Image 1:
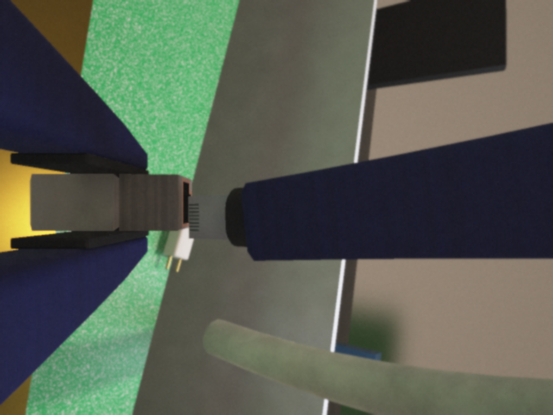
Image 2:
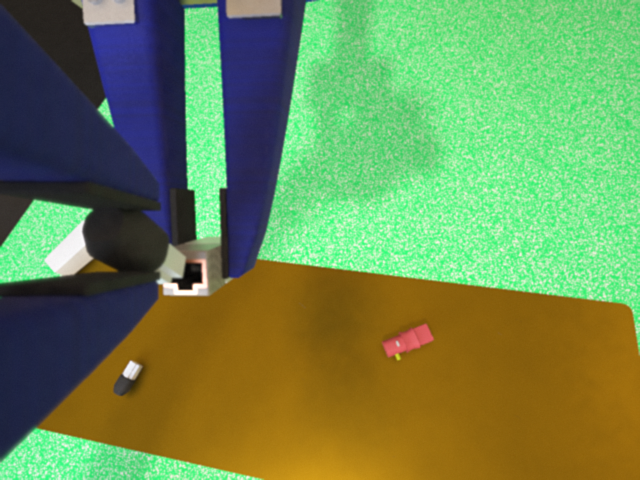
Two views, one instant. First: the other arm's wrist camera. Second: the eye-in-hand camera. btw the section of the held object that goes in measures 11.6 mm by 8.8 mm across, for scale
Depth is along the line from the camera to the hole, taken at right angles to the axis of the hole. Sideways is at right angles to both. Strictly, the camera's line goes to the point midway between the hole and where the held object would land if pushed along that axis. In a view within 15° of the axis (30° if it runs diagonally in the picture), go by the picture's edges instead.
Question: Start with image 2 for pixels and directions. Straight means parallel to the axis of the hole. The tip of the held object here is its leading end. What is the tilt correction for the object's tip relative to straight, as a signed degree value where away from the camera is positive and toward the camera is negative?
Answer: -13°
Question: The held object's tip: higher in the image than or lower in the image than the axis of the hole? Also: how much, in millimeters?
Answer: 4.1 mm higher
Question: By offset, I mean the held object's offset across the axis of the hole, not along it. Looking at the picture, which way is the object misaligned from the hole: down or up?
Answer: Up
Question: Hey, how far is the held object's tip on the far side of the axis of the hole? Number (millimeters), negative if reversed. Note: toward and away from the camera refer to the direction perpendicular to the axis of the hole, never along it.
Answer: 2.7
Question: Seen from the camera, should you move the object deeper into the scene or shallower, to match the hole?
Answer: Shallower
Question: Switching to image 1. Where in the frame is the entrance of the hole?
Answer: (186, 202)
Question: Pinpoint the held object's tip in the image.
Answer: (196, 217)
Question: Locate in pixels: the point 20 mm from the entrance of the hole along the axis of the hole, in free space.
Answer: (254, 202)
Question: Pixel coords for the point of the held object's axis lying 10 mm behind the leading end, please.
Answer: (224, 217)
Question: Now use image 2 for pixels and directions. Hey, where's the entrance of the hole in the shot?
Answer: (184, 273)
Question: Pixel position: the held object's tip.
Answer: (166, 267)
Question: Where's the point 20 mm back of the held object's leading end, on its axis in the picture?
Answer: (132, 244)
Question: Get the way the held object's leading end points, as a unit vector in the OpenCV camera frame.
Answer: [0.06, 0.37, 0.93]
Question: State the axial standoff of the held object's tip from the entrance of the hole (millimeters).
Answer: 3.5
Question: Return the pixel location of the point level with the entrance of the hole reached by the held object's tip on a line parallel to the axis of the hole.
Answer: (171, 265)
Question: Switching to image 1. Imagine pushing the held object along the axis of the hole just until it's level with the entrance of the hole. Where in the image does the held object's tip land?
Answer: (183, 217)
